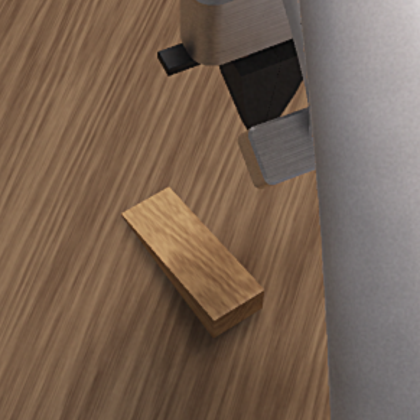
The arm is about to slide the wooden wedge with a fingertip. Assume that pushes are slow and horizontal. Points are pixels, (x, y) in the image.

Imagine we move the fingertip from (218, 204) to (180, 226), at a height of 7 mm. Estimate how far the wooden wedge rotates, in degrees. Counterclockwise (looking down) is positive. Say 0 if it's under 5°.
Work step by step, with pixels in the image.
In the image, it goes mostly left.
The center of mass is at (202, 270).
The push's line passes above the center of mass.
Pushing left, above the center of mass, turns it counterclockwise.
Answer: 17
